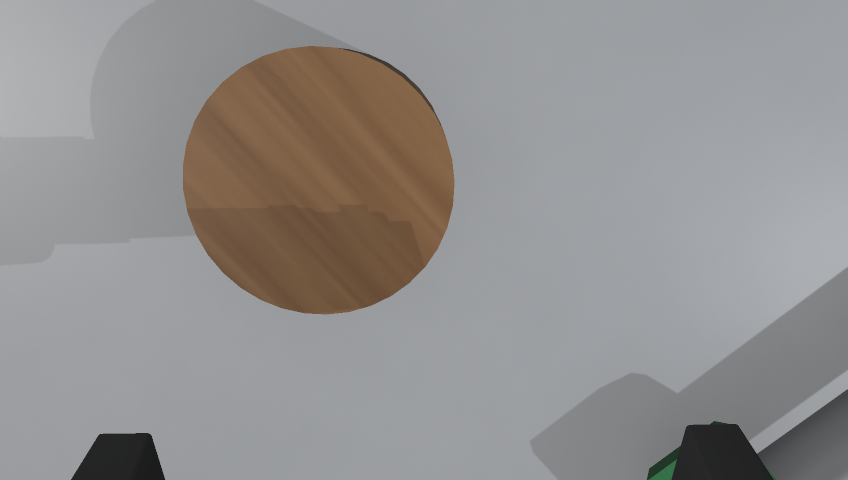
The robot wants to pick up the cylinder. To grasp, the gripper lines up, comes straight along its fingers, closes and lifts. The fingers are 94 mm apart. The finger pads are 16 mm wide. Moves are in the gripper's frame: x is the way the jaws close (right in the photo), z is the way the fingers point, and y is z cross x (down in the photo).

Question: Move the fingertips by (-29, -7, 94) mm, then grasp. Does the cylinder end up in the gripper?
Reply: Yes.

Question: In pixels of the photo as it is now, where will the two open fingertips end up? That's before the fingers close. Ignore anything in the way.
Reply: (145, 177) and (479, 173)

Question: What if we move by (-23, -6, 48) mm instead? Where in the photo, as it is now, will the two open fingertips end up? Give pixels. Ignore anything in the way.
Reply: (112, 280) and (519, 275)

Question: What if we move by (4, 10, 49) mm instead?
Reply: (240, 326) and (625, 321)

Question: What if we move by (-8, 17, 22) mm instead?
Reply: (169, 433) and (598, 426)
